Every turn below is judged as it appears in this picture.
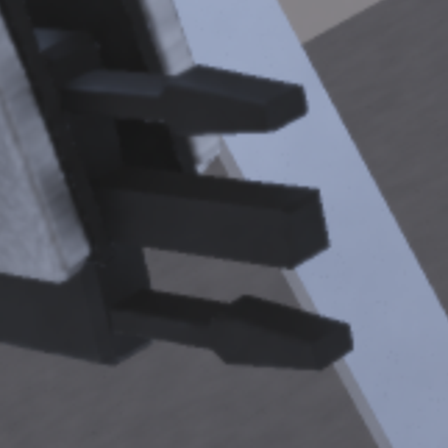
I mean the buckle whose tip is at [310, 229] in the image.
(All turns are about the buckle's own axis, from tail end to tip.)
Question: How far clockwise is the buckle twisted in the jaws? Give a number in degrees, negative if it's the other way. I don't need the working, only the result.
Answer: 9
